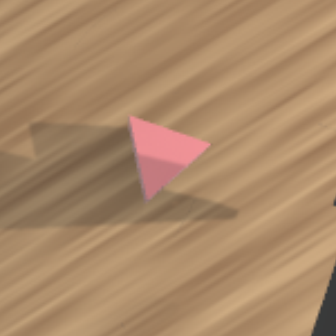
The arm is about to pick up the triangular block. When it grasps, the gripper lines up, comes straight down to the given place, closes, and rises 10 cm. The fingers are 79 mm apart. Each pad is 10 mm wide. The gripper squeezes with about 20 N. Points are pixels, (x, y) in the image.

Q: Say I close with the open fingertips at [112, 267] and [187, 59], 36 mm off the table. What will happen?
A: The fingers miss it, and close on air.
